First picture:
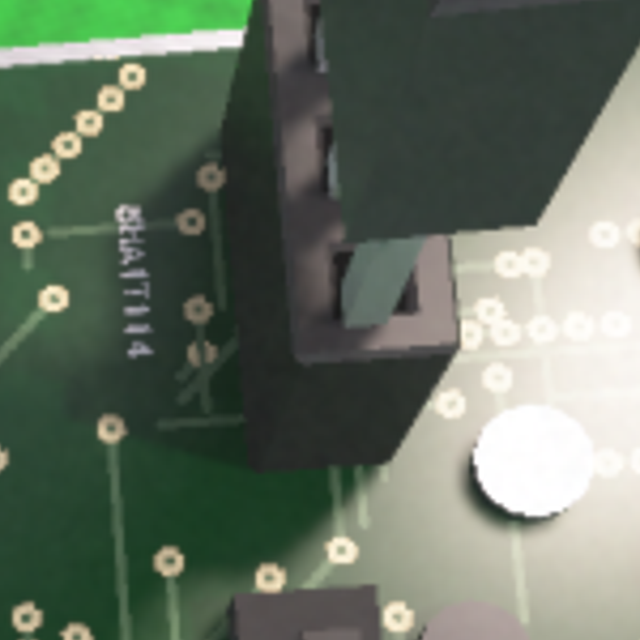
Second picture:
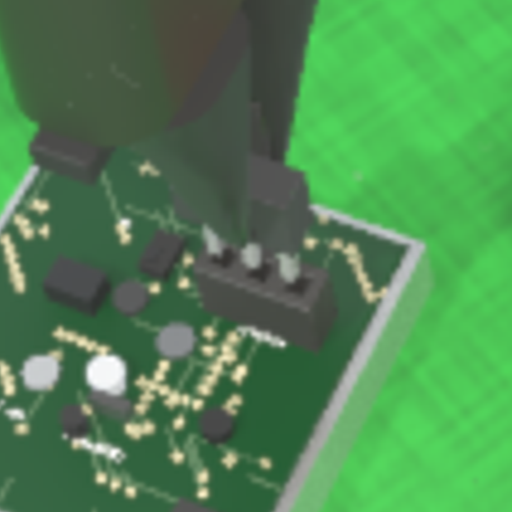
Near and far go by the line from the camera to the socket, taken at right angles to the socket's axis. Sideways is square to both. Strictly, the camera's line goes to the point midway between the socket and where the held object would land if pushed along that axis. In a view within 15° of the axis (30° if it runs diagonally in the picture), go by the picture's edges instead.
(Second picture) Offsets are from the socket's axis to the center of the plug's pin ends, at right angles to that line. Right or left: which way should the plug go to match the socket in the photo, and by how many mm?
Right, 1.0 mm
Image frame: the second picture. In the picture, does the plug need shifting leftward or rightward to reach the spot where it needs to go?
It needs shifting rightward.
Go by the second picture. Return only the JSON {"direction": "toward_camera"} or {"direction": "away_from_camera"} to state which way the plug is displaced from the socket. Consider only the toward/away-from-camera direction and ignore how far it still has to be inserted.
{"direction": "away_from_camera"}
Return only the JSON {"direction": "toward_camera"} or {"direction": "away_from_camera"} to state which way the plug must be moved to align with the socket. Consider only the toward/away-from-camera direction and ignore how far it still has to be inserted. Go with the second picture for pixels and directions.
{"direction": "toward_camera"}
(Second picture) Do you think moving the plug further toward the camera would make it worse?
No
